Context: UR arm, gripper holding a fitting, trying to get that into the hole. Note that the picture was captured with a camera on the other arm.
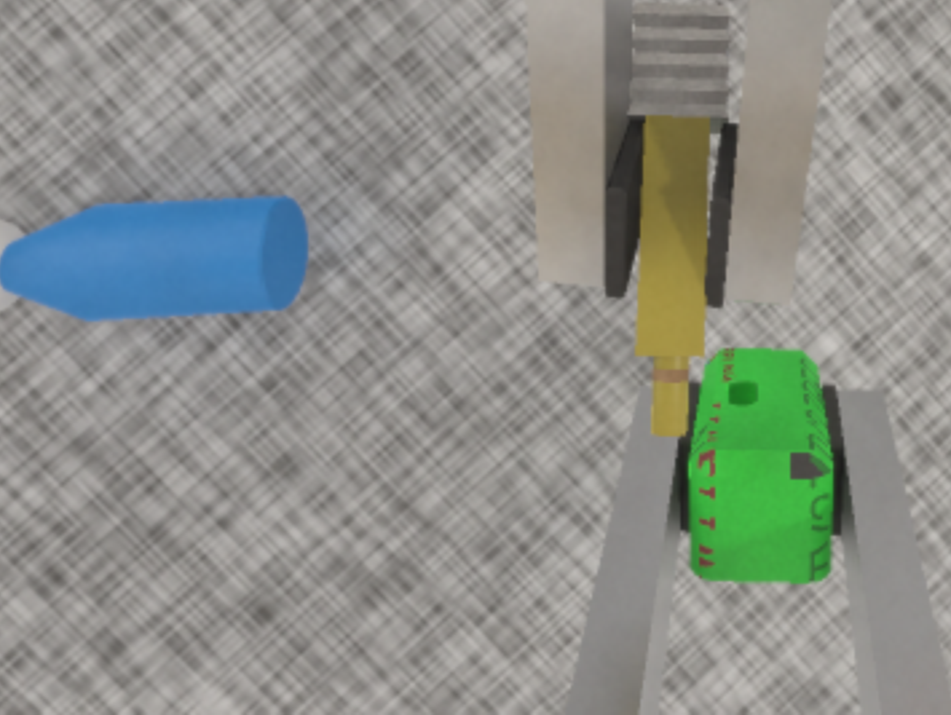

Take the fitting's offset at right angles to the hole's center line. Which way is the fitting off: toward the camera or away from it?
Toward the camera, 32 mm.
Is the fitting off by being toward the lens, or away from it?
Toward the lens, 32 mm.
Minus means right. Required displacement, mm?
-9 mm
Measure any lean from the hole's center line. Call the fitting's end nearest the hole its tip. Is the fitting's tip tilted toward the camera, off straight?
Yes.
